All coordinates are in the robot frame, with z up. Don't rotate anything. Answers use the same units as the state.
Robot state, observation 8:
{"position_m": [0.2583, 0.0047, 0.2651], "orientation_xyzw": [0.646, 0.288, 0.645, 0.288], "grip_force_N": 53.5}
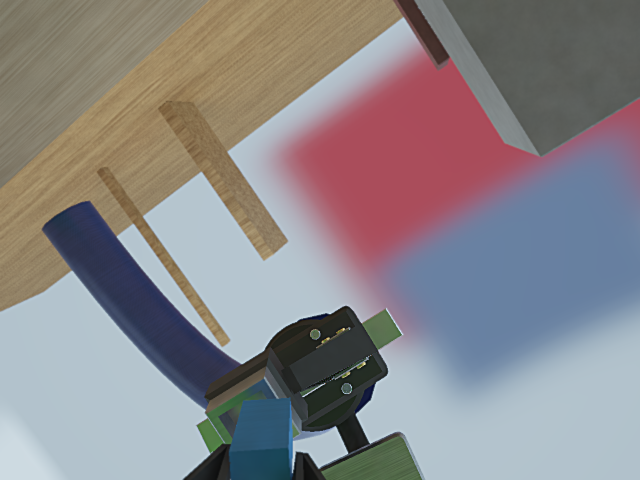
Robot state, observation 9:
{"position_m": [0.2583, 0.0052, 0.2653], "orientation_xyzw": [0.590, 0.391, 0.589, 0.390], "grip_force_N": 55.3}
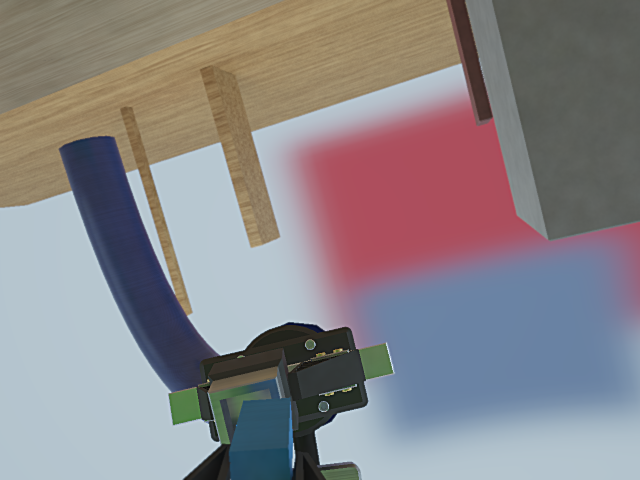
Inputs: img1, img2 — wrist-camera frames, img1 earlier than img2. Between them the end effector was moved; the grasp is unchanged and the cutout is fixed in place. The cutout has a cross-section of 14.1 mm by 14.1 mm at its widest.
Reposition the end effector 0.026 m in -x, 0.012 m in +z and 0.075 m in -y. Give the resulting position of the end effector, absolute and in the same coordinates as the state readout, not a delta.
[0.2323, -0.0698, 0.2773]
